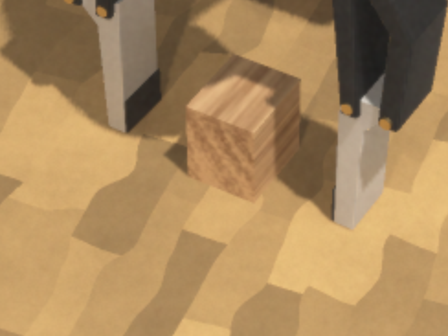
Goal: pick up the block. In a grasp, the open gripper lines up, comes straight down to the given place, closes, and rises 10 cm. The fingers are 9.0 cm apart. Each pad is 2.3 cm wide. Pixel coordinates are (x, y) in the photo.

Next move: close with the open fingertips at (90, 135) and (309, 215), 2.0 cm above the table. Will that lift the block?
No
